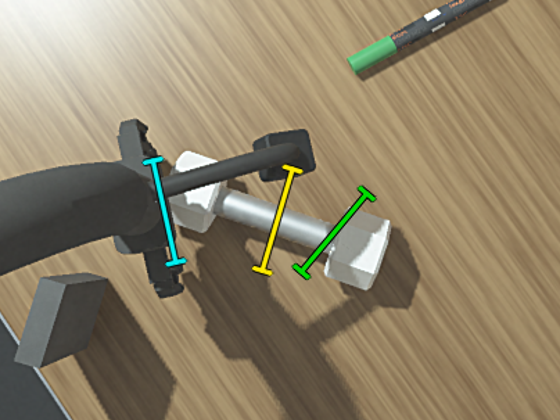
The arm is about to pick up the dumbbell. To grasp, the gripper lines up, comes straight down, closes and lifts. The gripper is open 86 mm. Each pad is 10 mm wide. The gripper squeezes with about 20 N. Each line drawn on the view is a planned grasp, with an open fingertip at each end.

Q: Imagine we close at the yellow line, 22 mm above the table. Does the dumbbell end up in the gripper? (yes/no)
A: yes
